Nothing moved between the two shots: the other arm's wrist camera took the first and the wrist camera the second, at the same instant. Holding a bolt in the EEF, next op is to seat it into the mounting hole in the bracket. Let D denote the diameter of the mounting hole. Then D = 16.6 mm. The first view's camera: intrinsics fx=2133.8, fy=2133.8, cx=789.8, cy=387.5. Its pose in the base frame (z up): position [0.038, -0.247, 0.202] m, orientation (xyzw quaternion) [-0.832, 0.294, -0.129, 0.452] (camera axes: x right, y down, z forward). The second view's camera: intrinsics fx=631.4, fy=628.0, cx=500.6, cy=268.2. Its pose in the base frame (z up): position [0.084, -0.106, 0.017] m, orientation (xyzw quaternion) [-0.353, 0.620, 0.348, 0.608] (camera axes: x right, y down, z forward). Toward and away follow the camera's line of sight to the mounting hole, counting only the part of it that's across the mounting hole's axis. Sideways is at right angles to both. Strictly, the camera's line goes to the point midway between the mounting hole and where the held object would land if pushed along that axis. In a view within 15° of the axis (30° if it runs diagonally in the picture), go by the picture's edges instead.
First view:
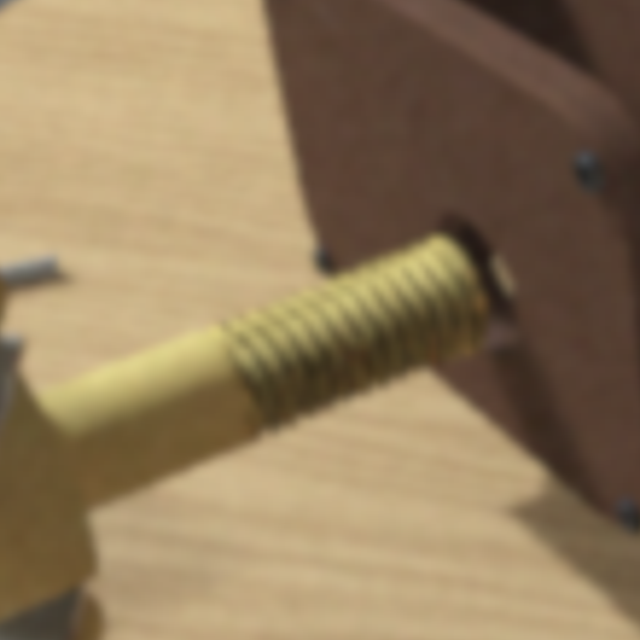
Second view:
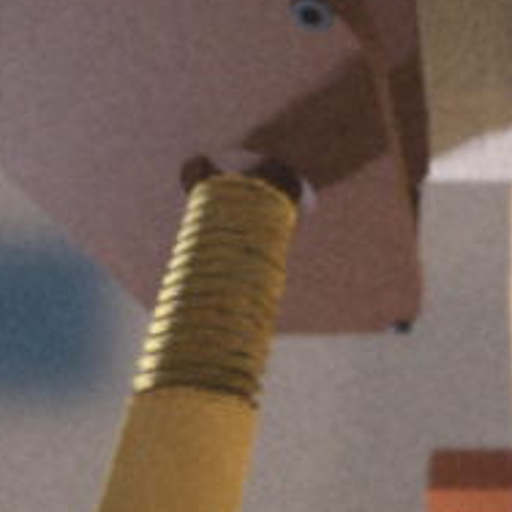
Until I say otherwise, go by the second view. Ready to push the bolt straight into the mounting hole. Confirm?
Yes. It's lined up and straight, so push it straight in.
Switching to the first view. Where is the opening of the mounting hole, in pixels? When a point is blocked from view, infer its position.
(476, 284)
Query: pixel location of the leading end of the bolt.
(460, 292)
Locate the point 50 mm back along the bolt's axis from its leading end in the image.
(102, 438)
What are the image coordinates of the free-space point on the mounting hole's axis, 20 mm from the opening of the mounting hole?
(342, 339)
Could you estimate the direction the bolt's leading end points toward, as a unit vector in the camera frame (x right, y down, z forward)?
[0.79, -0.37, 0.48]
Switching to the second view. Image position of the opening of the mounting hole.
(249, 191)
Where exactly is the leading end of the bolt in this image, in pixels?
(245, 204)
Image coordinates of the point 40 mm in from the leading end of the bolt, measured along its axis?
(183, 457)
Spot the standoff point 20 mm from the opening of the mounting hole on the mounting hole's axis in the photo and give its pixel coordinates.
(222, 300)
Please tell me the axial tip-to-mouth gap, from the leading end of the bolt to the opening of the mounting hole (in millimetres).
3 mm
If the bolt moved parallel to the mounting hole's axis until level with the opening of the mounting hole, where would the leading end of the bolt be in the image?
(248, 190)
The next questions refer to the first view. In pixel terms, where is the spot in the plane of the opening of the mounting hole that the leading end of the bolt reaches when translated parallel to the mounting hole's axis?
(477, 285)
